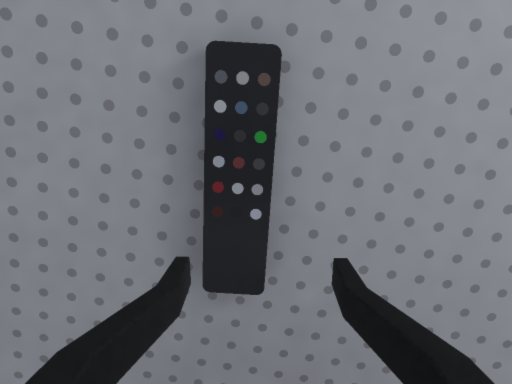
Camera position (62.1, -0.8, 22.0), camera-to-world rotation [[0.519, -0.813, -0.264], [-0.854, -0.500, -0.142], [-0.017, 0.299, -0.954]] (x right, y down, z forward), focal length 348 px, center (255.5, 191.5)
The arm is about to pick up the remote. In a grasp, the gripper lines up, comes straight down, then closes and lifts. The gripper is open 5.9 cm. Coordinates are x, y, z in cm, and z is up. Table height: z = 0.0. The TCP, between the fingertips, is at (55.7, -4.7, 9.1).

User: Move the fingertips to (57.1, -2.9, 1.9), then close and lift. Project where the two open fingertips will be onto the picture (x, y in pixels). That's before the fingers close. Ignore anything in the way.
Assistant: (199, 176) and (298, 176)

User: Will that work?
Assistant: No

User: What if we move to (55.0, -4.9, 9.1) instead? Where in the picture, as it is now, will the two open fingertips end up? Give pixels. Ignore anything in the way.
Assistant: (186, 284) and (326, 285)

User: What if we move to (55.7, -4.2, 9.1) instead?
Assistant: (178, 264) and (321, 265)

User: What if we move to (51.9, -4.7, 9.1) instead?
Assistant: (150, 334) and (282, 336)
